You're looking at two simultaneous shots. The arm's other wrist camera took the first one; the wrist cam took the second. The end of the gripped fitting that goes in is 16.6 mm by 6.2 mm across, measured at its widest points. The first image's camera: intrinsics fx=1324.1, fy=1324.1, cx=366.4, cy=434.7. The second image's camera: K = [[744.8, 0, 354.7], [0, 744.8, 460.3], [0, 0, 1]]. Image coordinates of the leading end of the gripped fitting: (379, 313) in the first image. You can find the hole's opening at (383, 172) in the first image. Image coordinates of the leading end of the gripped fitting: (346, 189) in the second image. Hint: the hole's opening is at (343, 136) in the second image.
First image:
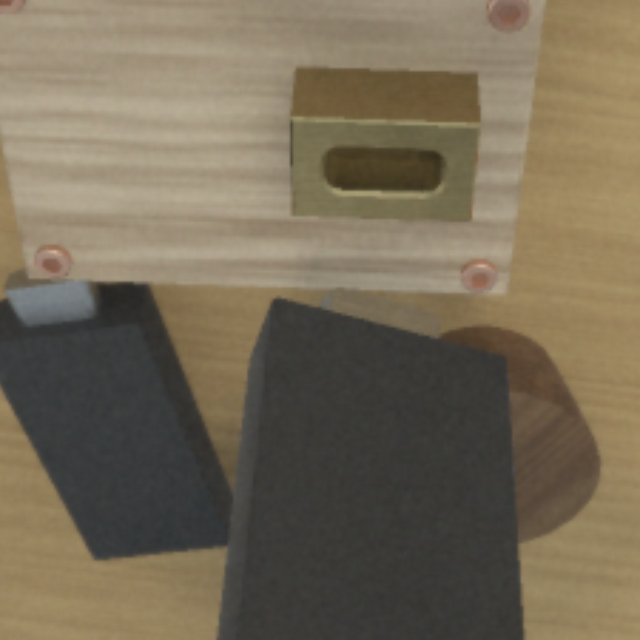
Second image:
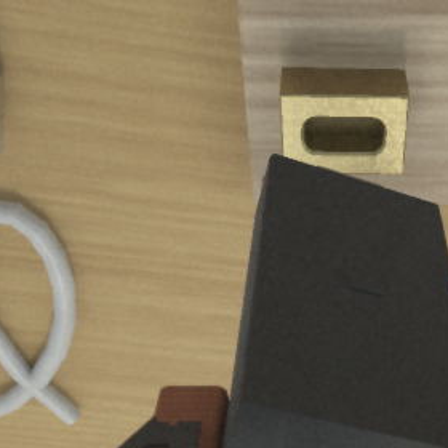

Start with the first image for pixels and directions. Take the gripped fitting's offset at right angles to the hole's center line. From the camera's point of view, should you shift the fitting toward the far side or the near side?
The near side

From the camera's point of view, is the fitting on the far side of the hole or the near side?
The far side

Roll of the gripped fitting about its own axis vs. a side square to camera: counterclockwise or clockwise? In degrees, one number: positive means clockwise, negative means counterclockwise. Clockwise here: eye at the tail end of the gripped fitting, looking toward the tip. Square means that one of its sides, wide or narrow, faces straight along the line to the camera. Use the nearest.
18

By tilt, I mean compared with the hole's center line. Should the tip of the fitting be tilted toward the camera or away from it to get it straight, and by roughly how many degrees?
Away from the camera, 3°

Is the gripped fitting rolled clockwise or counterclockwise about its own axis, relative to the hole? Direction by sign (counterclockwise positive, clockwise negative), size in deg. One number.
-17

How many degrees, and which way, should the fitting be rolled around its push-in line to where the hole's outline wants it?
17° counterclockwise.
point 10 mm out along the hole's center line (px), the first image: (382, 212)
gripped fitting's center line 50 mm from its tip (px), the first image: (370, 617)
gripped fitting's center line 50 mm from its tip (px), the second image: (352, 343)
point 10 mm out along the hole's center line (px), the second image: (344, 158)
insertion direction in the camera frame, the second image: [-0.02, -0.76, 0.65]
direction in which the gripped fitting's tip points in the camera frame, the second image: [-0.03, -0.72, 0.70]
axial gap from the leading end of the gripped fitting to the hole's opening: 29.0 mm
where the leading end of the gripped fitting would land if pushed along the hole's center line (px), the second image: (344, 121)
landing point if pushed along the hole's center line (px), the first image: (381, 190)
